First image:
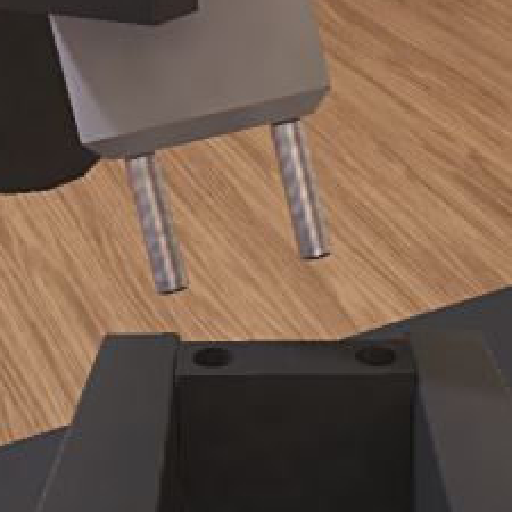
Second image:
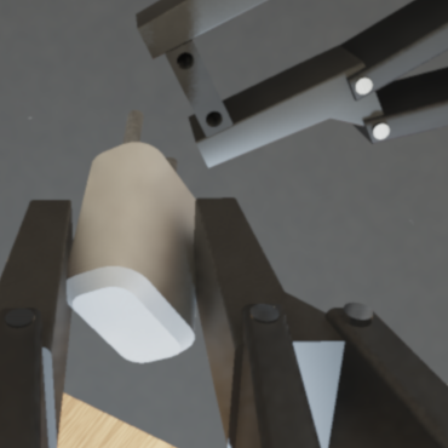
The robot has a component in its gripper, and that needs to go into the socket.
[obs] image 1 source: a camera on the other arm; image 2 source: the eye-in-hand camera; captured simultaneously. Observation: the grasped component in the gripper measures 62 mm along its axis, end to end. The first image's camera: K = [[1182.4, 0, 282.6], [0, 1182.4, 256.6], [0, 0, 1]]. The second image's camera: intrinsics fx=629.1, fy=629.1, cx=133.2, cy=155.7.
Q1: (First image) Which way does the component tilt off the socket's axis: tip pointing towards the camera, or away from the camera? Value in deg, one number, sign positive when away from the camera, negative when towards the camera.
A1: -16

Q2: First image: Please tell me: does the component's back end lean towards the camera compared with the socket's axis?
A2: no

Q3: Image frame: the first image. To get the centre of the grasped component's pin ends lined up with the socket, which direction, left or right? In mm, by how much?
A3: right, 6.0 mm

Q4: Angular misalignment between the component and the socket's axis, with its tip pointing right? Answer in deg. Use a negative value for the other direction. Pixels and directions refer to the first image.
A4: 13

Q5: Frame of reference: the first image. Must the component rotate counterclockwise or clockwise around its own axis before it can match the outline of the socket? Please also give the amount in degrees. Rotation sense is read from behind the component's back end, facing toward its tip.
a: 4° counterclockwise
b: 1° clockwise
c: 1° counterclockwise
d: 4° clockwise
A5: d

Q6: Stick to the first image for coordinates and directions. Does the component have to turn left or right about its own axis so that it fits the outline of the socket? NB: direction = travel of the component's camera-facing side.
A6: left

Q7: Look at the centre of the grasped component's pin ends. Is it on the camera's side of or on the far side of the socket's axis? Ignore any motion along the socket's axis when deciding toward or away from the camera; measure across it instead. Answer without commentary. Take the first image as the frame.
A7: far side

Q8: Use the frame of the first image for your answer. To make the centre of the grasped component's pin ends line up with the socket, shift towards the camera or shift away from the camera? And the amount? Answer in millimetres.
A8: towards, 17.6 mm

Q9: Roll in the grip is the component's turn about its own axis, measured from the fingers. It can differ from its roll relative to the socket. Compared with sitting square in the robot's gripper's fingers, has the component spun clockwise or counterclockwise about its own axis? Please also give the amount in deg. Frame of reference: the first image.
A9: counterclockwise, 32°

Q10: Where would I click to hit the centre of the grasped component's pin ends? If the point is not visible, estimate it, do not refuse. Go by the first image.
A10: (245,274)

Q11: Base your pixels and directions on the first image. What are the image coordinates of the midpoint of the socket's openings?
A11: (294,356)

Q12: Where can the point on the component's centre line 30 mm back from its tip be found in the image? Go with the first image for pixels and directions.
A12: (190,44)

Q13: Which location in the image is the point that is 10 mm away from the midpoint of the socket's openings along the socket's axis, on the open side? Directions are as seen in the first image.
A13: (295,278)

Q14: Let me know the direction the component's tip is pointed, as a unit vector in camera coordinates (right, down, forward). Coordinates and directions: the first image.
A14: [0.23, 0.97, 0.13]

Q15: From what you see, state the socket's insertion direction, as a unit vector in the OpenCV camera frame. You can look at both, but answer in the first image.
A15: [0.00, 0.92, 0.40]

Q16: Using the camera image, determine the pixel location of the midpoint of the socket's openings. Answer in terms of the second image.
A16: (200,90)

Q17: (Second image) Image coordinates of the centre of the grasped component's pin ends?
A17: (153,139)

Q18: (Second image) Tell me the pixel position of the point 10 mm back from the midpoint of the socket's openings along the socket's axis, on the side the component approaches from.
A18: (204,101)

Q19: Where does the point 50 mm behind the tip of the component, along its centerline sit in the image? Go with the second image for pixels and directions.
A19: (134,281)

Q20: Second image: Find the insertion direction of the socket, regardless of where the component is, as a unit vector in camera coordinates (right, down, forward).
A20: [-0.03, -0.38, 0.92]

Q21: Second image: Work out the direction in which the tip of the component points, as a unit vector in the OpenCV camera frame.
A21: [0.11, -0.65, 0.75]

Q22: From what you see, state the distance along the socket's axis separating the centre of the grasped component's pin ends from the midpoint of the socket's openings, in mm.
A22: 2.7 mm

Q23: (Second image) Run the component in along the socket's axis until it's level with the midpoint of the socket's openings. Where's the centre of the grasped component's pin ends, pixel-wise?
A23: (153,135)

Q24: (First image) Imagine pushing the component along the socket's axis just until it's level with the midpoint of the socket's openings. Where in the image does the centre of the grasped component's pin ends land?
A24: (245,293)

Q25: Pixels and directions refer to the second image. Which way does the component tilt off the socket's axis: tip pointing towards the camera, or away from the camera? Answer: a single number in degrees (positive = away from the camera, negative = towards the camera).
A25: -16

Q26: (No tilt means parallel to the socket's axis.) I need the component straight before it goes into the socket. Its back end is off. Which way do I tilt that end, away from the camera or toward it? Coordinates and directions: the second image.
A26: Toward the camera.

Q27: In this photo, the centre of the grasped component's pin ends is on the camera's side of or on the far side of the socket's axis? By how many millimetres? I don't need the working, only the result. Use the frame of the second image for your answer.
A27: far side, 9.0 mm

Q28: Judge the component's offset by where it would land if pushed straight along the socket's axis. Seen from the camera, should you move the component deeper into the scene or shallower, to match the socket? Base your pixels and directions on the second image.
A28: Shallower
